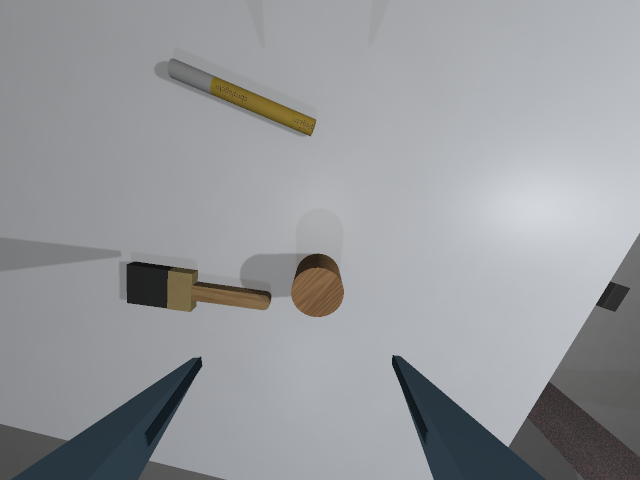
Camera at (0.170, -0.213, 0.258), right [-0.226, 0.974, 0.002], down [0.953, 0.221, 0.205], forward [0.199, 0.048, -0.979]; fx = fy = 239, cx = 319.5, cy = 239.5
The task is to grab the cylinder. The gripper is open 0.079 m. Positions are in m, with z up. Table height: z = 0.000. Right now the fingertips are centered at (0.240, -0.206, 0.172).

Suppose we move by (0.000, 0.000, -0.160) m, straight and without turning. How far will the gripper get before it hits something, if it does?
All the way

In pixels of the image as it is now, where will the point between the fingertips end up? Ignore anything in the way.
(310, 256)

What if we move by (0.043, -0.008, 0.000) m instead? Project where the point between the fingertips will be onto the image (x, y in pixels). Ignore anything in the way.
(260, 438)

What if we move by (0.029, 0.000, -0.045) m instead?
(294, 349)

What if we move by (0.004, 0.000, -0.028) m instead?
(300, 330)

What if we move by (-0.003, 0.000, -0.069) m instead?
(307, 286)

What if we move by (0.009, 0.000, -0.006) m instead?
(294, 367)

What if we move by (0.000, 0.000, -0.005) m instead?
(298, 351)

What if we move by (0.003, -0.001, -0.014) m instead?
(296, 345)

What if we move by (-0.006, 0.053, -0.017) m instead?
(409, 347)
